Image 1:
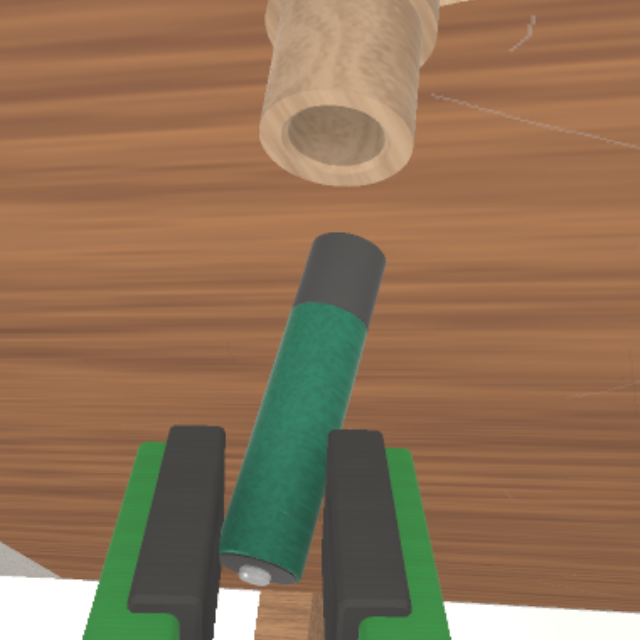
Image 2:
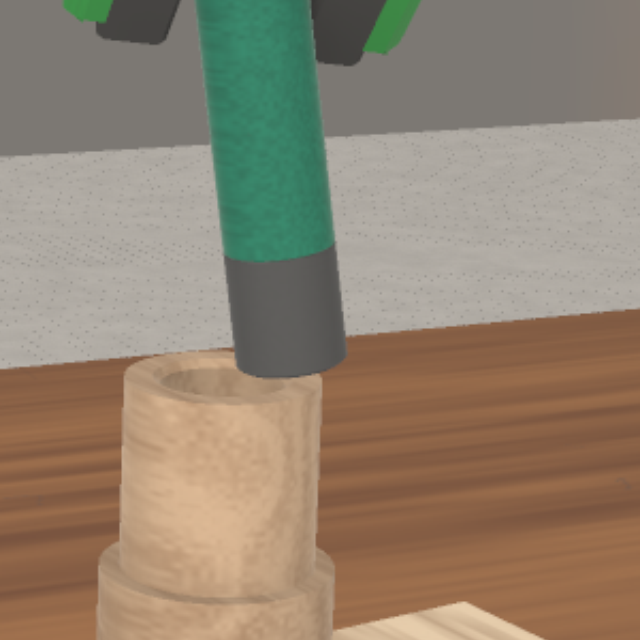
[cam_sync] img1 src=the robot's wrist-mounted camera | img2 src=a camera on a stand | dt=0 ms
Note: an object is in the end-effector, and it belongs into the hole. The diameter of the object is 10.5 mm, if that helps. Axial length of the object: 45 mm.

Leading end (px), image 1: (349, 252)
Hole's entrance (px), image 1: (335, 141)
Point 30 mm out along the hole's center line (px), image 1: (306, 355)
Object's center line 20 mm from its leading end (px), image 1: (311, 382)
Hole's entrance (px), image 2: (223, 377)
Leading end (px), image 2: (292, 362)
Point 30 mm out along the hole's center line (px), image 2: (233, 78)
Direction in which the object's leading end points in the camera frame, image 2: [0.11, 0.98, 0.19]
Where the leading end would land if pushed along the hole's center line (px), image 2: (289, 424)
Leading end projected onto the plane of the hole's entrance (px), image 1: (353, 216)

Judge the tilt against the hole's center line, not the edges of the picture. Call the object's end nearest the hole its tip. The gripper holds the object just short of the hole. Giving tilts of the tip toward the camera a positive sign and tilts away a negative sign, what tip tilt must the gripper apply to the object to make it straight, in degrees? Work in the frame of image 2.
+2°

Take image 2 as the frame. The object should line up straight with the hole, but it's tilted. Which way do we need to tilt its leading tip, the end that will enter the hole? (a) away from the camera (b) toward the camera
b

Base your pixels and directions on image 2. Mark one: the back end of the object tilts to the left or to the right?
left

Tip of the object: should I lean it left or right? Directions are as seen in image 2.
Left.

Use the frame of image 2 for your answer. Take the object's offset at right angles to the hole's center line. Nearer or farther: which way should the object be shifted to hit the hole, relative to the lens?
Farther
